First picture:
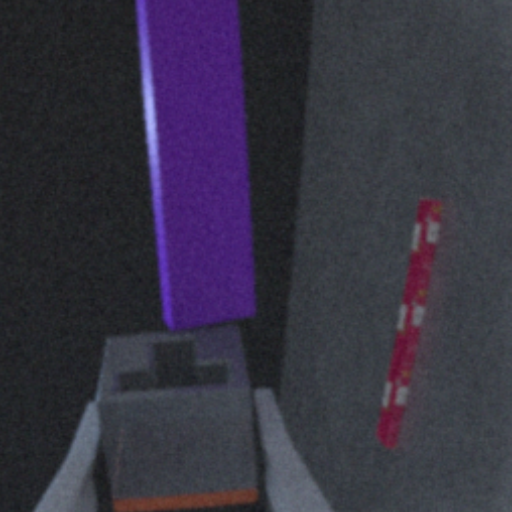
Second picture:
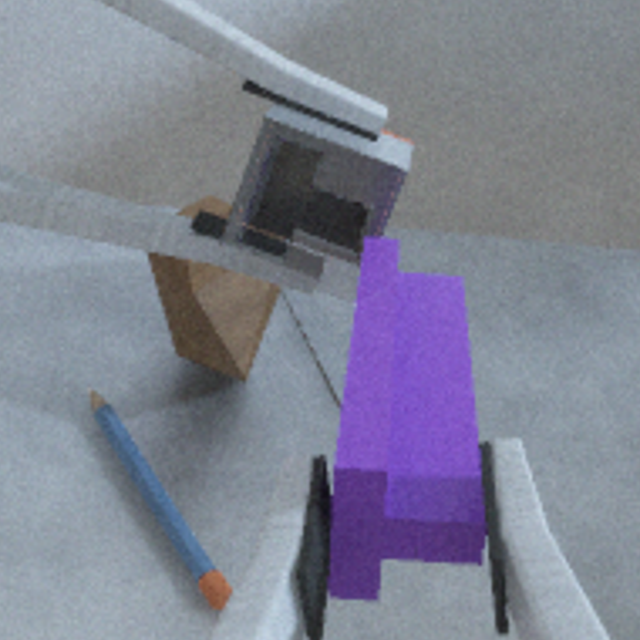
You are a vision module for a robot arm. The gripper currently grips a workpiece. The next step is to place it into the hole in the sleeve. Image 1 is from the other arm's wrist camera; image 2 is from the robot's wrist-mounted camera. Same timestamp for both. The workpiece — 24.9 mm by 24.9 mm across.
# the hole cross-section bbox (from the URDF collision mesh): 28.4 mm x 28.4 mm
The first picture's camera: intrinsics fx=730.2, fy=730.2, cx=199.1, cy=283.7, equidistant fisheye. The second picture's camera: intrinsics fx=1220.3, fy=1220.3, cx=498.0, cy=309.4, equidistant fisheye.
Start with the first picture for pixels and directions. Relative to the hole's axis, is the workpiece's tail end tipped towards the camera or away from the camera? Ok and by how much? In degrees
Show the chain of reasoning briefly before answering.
If it were straight, the workpiece would be seen about 67° from end-on
It's seen about 69° from end-on
Its tail end leans 69 - 67 = 2° away from the camera, so its tip points towards the camera
So: 2 degrees away
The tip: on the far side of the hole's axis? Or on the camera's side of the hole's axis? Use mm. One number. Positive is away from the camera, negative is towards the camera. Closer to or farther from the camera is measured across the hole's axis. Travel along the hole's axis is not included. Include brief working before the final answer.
The first picture: tip at [201, 308], hole at [172, 360]
The second picture: tip at [411, 287], hole at [310, 212]
Let g be the gap along the axis, d the offset away from the first picture's camera, and s the offset to the right in the first picture
s ≈ 9.3 mm
In the first picture it looks 14.4 mm out along the axis: 0.89 g + 0.45 d - 0.01 s = 14.4
In the second picture it looks 30.7 mm across the axis (right is positive): 1.0 d + 0.07 s = 30.7
Solving: g = 1.1 mm, d = 30.0 mm
So: 30.0
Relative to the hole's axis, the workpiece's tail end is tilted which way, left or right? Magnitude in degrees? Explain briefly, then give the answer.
Tip at [201, 308]
50 mm back along its center line: [188, 142]
If it were straight, that would be at [186, 143]
The difference has a component of 2.6 px right
At about 3.57 px/mm, that's 2.6 / 3.57 = 0.7 mm
Its tail end leans asin(0.7 / 50) = 1° that way, so its tip points left
So: 1 degree right
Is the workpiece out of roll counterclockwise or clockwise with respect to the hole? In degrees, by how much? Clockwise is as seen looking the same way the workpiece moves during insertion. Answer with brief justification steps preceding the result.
Across its tip, its midline runs from [161, 316] to [239, 301]
Matched to the hole, that would run from [159, 311] to [242, 305]
So it's rolled about 17° counterclockwise
So: 17 degrees counterclockwise
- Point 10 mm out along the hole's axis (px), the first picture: [168, 325]
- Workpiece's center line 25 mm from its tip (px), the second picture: [410, 325]
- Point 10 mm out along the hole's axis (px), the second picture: [305, 223]
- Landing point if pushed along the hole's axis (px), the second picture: [411, 286]
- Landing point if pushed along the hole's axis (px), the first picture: [201, 312]
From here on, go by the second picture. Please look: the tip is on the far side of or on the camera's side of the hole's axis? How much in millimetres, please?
12.2 mm to the far side
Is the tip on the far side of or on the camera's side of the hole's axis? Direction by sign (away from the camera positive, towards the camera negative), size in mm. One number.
12.2
